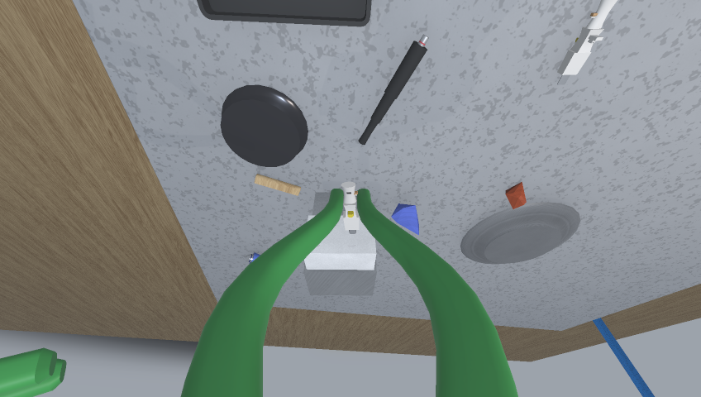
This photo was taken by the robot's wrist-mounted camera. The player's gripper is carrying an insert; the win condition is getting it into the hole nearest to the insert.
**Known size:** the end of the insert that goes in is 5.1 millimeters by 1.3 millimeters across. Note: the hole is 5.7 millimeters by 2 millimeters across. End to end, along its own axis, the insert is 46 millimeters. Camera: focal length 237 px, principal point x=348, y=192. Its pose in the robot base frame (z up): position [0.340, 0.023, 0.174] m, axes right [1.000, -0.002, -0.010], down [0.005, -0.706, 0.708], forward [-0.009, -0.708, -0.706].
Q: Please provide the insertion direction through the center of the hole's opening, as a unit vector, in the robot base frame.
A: [0.00, -1.00, 0.00]
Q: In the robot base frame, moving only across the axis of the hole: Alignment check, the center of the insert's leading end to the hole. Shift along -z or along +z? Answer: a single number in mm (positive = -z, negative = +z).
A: -3
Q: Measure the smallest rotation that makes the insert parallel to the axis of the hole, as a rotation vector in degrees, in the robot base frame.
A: [2, 0, -4]
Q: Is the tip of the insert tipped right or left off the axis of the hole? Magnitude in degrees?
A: right, 4 degrees
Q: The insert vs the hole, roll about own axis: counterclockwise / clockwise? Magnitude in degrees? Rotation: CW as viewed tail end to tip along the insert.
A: Can't tell exactly from this view: probably between 10 degrees clockwise and 29 degrees counterclockwise. A closer look or another angle would help.
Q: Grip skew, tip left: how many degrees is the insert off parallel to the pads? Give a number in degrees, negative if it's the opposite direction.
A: -4
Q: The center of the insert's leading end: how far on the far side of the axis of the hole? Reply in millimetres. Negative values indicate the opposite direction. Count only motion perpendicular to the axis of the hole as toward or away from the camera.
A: 3
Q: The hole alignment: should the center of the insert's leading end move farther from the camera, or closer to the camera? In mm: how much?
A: closer, 3 mm
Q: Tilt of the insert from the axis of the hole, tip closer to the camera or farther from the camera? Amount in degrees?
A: closer, 2 degrees
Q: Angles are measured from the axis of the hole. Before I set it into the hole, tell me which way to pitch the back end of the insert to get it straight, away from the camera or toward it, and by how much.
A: Toward the camera by 2°
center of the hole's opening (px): x=351, y=246
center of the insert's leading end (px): x=352, y=233
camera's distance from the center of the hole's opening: 17.7 cm
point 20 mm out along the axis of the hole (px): x=351, y=229
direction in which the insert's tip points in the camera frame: [0.07, 0.73, 0.68]
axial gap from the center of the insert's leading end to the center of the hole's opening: 12 mm
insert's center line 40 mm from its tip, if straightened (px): x=353, y=193
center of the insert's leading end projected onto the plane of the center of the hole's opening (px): x=352, y=242
